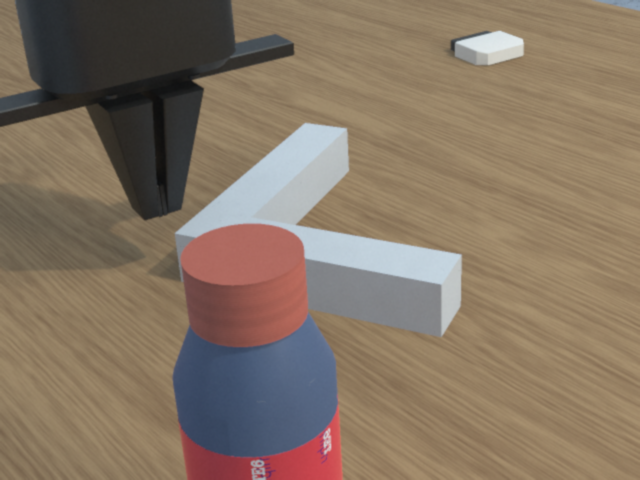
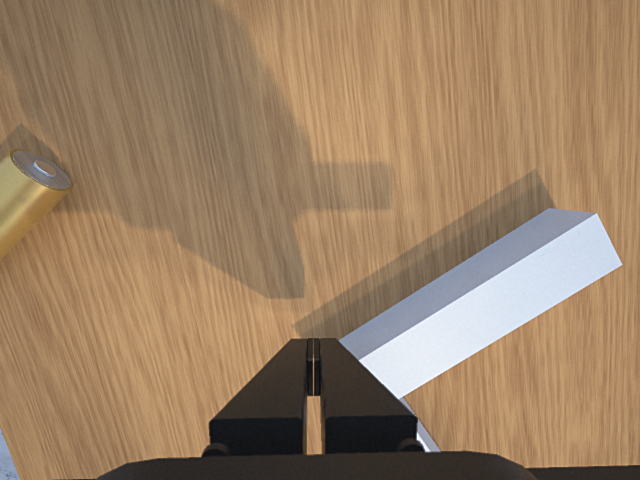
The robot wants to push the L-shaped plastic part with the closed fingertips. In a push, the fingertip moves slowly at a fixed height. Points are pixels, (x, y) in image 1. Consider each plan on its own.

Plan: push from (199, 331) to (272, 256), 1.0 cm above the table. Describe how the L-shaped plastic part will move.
It slides along with almost no turn.

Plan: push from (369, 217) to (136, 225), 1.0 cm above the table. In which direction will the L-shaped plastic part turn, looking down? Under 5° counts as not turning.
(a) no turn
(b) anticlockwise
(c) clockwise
b

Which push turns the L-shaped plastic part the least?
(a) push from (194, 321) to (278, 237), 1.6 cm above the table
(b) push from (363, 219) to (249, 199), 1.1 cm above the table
(a)

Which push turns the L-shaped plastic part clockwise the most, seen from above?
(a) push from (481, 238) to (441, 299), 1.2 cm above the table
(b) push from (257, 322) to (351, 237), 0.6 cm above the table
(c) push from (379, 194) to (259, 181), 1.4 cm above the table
(a)
